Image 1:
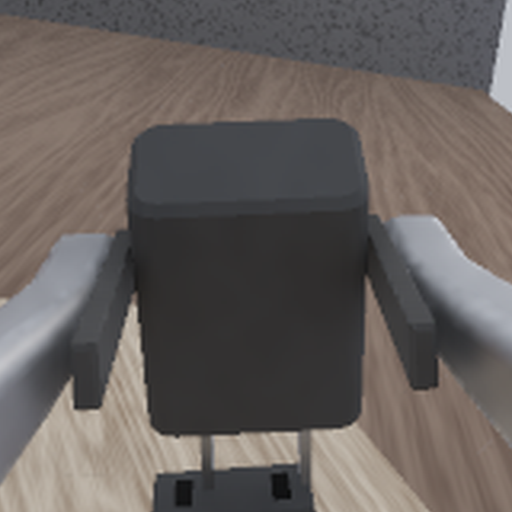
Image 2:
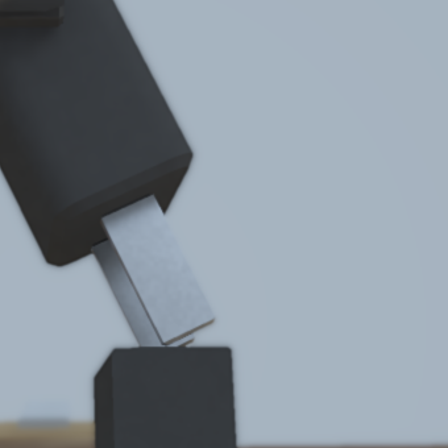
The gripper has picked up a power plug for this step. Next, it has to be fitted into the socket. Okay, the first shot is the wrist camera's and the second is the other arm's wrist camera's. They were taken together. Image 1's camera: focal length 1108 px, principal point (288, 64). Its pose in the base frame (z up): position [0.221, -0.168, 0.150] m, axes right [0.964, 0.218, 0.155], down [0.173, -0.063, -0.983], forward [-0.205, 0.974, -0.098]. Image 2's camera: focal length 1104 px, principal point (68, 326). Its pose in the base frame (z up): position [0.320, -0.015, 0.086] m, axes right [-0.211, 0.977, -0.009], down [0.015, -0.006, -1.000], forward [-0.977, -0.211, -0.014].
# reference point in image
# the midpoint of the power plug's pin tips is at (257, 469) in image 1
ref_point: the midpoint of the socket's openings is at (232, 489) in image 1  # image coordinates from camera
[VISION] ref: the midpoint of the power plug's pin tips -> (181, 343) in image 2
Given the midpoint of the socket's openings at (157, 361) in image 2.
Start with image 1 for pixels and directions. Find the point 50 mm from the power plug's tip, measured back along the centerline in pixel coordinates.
(247, 164)
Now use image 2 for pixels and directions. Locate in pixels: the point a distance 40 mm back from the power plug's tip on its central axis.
(26, 38)
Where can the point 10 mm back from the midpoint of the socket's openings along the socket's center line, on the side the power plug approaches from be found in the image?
(153, 276)
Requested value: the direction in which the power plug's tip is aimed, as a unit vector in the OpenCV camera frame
[0.44, 0.89, -0.13]
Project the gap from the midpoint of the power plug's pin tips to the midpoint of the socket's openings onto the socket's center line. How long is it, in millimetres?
1.4 mm
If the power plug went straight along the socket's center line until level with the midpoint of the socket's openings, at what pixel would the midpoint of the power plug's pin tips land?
(181, 356)
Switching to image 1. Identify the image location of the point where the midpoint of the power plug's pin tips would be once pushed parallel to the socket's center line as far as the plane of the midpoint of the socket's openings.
(257, 479)
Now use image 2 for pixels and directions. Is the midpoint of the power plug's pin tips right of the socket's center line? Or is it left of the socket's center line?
right
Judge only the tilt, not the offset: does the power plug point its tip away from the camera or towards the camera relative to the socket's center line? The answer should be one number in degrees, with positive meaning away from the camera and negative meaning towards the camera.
5
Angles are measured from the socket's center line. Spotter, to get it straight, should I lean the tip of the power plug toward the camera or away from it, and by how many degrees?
Toward the camera, 5°
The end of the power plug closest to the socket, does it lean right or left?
It leans right.
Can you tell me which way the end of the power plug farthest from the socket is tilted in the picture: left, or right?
Left
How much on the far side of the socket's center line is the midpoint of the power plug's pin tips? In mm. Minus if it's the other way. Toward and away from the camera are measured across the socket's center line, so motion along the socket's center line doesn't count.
-3.0
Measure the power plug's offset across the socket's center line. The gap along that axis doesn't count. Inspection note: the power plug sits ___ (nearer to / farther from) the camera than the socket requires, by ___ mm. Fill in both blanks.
Nearer to, 3.0 mm
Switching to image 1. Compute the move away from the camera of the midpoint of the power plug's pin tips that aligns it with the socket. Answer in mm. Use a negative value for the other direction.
-2.3
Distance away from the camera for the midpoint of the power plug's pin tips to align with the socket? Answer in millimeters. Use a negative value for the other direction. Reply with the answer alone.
-2.3
